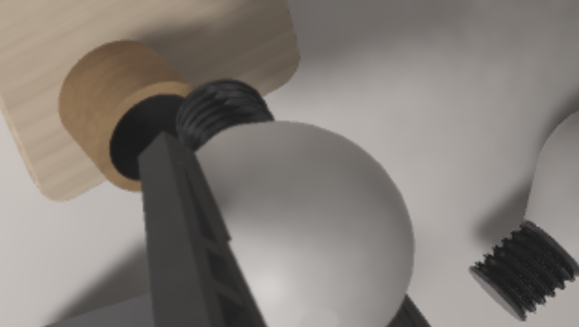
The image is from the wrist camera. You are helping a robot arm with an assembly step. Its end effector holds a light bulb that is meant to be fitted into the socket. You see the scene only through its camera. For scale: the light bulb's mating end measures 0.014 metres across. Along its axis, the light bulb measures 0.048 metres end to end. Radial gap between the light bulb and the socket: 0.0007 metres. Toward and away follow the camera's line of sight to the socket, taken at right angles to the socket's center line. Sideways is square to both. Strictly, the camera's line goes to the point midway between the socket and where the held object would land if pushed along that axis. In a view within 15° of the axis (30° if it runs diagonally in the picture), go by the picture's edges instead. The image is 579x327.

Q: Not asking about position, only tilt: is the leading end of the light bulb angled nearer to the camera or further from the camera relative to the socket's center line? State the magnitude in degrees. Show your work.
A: Leading end at x=219, y=116
30 mm back along its center line: x=275, y=233
If it were straight, that would be at x=335, y=223
The difference has a component of 26.6 px nearer to the camera
At about 5.31 px/mm, that's 26.6 / 5.31 = 5.0 mm
Its back end leans asin(5.0 / 30) = 10° that way, so its leading end points further from the camera
Answer: 10 degrees further
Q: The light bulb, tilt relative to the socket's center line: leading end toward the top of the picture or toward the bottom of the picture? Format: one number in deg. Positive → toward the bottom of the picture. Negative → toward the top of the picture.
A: -12
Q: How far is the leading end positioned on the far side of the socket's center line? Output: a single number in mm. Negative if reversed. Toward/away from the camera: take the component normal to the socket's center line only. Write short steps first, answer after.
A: Leading end at x=219, y=116, socket at x=155, y=138
Gap along the axis ≈ 1.8 mm
Pushed straight in, it lands at x=213, y=110
Its miss has a component of 20.2 px further from the camera
Scale that way ≈ 4.97 px/mm
Offset = 20.2 / 4.97 = 4.1 mm
Answer: 4.1
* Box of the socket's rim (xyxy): [109, 93, 200, 181]
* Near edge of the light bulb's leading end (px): x=193, y=88
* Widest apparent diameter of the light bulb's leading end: 91 px
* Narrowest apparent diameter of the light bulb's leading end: 73 px
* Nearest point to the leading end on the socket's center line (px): x=161, y=144
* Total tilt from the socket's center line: 16 degrees
